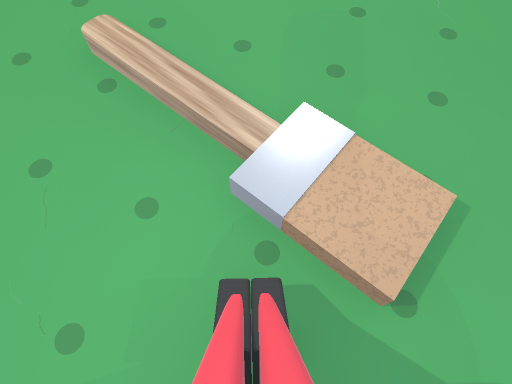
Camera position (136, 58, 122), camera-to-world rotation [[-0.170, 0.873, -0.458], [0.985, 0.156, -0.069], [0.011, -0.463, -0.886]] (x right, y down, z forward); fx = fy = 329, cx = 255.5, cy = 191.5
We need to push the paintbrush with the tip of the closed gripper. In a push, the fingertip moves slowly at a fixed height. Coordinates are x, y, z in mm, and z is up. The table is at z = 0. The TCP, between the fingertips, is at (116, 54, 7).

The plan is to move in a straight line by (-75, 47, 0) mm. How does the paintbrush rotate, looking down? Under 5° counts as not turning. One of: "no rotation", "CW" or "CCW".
CCW
